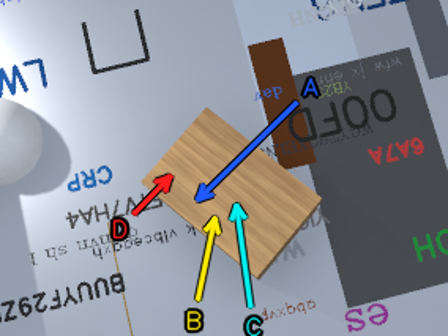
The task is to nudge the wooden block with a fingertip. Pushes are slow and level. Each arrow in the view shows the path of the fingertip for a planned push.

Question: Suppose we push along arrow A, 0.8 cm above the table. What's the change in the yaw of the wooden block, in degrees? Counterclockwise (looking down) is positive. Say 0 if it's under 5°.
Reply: 40
